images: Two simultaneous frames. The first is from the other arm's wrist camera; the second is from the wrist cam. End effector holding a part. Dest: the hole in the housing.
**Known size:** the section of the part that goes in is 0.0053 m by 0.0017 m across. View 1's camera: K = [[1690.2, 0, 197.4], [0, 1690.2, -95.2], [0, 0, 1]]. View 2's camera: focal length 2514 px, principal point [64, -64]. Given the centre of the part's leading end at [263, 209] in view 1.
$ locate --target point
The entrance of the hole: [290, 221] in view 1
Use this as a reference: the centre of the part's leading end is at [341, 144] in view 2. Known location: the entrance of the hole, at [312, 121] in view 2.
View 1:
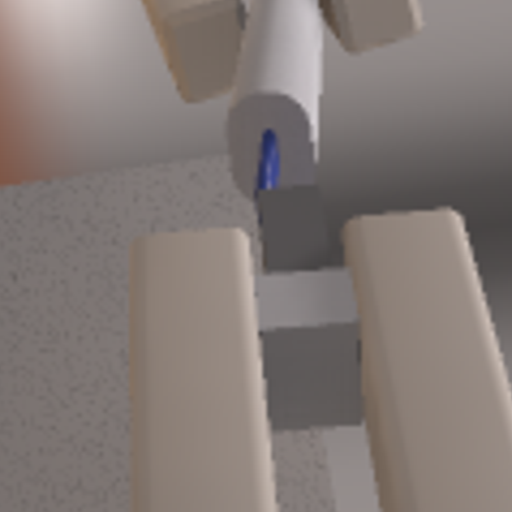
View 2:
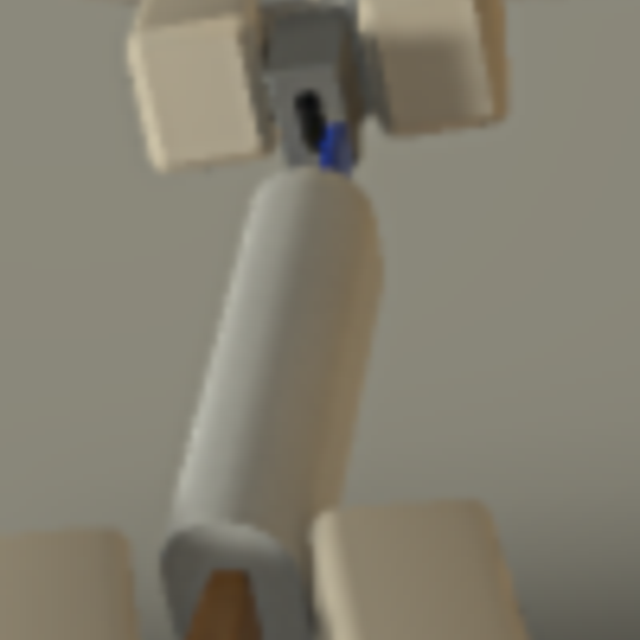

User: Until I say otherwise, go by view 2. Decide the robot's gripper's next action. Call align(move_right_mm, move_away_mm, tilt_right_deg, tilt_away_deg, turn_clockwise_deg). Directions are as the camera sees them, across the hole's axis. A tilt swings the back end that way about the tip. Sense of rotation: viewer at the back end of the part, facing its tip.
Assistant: align(-2.8, -0.2, 3, -12, -3)
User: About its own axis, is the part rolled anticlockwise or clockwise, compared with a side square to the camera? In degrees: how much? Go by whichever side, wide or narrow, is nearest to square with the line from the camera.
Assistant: Anticlockwise, 19°
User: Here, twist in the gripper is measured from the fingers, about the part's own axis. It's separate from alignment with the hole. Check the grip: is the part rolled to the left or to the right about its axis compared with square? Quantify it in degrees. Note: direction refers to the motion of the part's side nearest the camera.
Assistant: Left, 7°
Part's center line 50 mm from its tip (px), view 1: [284, 40]
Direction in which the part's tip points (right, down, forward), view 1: [-0.09, 0.30, -0.95]
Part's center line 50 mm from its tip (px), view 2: [253, 530]
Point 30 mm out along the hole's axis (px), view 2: [291, 261]
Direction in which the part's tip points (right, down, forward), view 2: [0.22, -0.48, 0.85]
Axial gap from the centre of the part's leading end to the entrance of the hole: 3.9 mm
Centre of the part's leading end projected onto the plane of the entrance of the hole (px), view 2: [343, 128]
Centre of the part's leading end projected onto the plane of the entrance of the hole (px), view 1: [266, 231]
